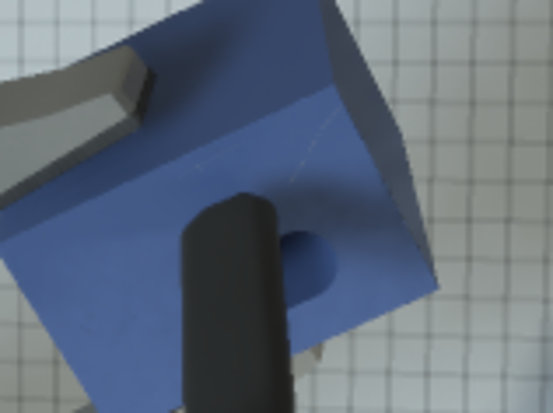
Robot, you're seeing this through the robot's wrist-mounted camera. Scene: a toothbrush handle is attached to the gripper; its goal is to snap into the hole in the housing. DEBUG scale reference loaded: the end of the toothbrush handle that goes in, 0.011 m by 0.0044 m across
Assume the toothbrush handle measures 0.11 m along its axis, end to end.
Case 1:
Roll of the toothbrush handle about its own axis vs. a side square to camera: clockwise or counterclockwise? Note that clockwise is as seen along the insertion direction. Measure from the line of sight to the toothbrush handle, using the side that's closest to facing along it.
counterclockwise
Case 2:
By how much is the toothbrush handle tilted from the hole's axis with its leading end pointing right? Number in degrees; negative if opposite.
0
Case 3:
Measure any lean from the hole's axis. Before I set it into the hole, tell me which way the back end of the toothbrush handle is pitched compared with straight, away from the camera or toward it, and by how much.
Away from the camera by 2°
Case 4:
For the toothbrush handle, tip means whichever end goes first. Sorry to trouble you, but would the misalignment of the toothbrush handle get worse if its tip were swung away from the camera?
No
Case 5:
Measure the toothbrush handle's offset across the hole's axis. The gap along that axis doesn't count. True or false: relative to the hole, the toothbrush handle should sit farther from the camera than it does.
True
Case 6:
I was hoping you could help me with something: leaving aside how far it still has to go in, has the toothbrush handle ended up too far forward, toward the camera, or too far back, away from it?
forward
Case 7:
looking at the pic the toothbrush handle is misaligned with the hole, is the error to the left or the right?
to the left
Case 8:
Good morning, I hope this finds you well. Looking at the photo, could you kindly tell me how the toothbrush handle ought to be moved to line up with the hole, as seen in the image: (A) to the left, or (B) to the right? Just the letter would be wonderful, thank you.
B
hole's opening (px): (272, 278)
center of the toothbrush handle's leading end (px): (227, 210)
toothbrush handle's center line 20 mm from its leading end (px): (232, 301)
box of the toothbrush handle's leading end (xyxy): [199, 192, 255, 227]
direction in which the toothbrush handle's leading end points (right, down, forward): [-0.05, -0.53, 0.85]
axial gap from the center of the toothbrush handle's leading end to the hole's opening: 3 mm
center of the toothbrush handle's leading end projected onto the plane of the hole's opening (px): (226, 198)
